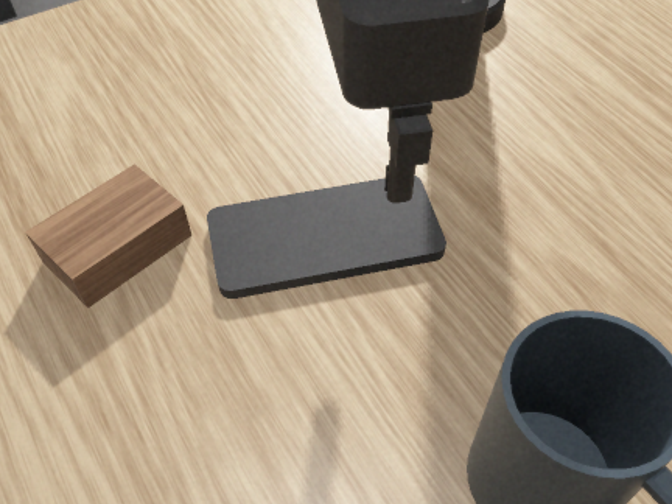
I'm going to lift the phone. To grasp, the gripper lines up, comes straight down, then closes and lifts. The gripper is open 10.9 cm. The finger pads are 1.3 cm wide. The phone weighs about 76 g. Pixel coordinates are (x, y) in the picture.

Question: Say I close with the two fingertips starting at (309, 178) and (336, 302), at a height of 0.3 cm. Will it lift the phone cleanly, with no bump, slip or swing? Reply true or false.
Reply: true
